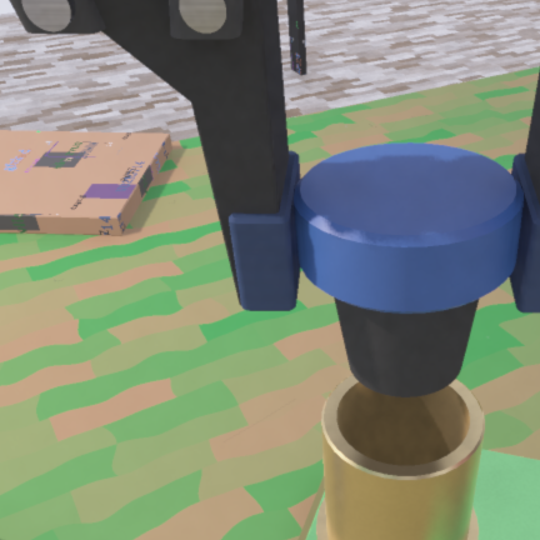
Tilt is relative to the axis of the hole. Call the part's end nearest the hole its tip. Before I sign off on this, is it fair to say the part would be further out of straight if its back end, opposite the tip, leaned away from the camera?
Yes
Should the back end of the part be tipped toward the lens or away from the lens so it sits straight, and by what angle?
Toward the lens, 2°
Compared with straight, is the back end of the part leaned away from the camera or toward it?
Away from the camera
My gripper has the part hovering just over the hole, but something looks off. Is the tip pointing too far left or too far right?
Too far right.
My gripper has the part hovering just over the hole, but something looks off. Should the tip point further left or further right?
Further left.
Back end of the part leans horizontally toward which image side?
Left
